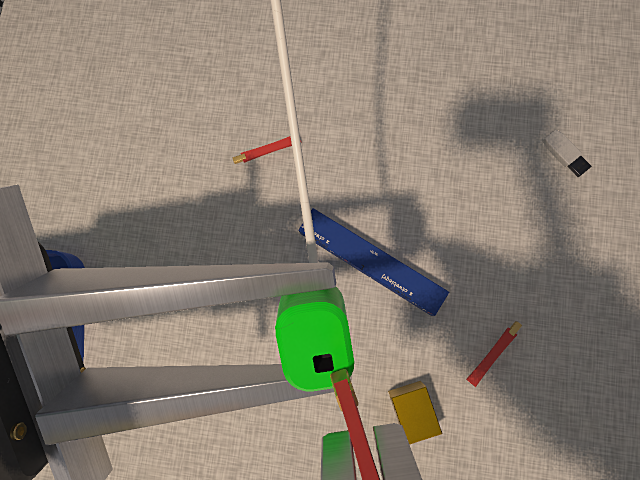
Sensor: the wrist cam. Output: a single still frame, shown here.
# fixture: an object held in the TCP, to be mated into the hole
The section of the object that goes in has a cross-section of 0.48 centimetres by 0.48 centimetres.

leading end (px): [340, 378]
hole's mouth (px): [323, 363]
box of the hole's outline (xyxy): [312, 353, 334, 373]
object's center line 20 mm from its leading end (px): [354, 424]
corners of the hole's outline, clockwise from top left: [312, 356], [331, 353], [334, 370], [315, 373]
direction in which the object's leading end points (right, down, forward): [-0.12, -0.24, 0.96]
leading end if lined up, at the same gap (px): [323, 365]
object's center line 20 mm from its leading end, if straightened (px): [345, 426]
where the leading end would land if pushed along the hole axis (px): [340, 376]
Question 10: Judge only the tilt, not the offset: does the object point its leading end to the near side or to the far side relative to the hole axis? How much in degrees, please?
0°
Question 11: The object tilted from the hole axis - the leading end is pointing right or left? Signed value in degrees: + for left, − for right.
6
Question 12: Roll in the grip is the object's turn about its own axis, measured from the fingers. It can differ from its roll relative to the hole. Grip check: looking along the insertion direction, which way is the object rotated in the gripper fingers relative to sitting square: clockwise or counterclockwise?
Counterclockwise
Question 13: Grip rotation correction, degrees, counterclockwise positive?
-10°
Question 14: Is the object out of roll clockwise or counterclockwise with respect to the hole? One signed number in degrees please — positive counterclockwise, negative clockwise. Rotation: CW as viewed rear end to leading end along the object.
10
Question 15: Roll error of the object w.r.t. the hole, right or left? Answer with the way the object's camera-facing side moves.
left
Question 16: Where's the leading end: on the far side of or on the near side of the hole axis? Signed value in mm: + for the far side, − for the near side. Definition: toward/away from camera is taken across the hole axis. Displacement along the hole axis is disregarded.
4.2
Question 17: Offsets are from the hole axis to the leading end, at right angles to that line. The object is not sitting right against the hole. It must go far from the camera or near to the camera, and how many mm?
Near to the camera, by 4.2 mm.
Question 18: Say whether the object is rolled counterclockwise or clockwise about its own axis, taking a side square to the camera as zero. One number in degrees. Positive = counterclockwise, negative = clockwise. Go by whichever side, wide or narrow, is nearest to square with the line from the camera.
3
